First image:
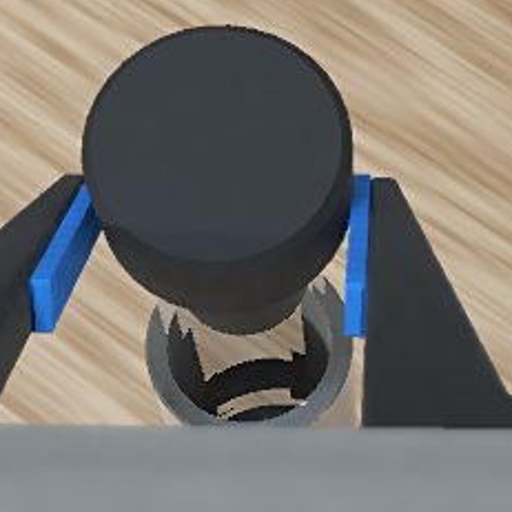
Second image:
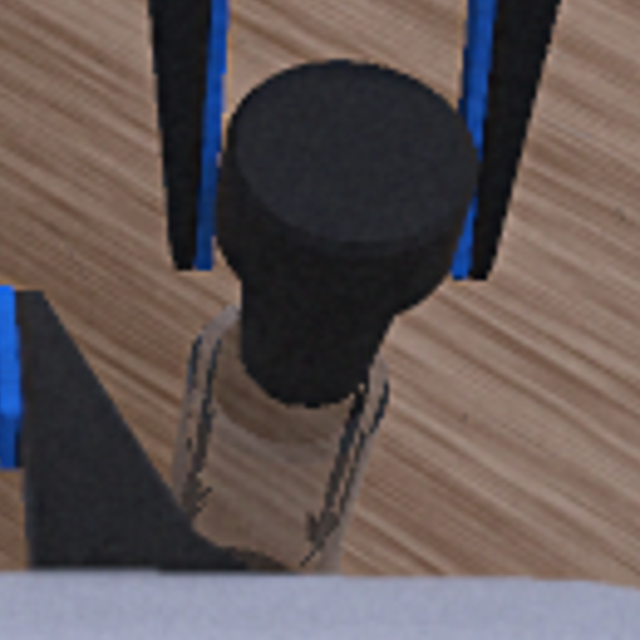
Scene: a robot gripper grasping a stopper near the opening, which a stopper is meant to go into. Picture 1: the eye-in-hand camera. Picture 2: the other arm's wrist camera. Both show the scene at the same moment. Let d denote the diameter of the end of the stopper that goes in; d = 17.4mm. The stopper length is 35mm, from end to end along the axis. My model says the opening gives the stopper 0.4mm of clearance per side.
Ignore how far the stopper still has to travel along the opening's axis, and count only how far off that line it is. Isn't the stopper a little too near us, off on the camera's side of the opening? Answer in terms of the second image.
Yes
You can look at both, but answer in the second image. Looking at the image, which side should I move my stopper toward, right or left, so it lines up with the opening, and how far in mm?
Left, 1.1 mm
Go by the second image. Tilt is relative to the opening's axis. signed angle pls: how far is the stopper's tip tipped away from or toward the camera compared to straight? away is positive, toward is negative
-2°
